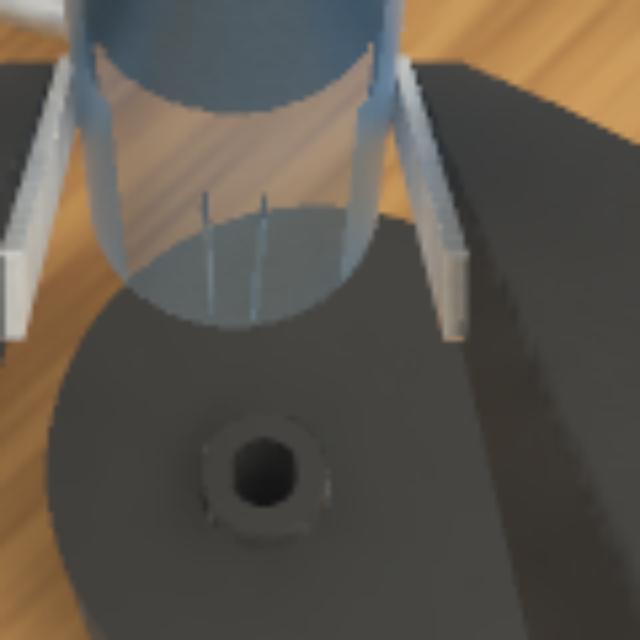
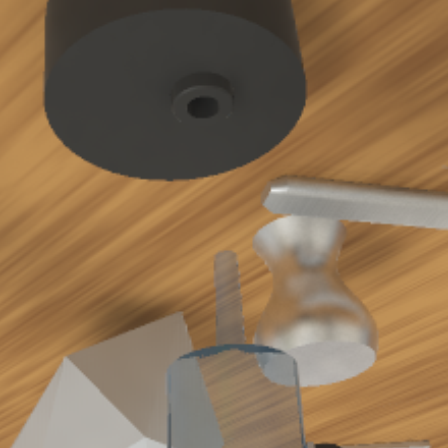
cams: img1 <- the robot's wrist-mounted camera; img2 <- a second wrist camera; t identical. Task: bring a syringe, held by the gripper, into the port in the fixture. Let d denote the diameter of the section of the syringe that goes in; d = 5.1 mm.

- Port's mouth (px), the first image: [263, 472]
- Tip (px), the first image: [234, 304]
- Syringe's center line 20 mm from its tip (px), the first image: [234, 203]
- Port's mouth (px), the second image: [203, 107]
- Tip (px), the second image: [226, 256]
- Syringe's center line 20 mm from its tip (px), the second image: [231, 357]
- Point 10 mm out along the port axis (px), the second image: [207, 148]
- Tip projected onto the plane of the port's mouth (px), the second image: [210, 116]
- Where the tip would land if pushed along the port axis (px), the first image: [249, 442]

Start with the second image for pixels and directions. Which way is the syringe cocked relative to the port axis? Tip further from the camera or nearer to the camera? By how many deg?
1° further

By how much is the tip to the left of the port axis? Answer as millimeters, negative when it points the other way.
-1.3

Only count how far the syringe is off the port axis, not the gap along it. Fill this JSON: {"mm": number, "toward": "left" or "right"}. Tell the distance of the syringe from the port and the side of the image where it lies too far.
{"mm": 1.3, "toward": "right"}

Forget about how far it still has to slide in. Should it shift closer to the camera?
Yes

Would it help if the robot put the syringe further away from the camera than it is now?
No

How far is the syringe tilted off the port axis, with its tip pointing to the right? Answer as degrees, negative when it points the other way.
3

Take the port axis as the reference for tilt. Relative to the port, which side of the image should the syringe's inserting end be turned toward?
Left

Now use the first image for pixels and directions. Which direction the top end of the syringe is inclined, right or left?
It is inclined to the right.

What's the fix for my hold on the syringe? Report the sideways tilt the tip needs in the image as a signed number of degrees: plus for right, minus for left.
2°
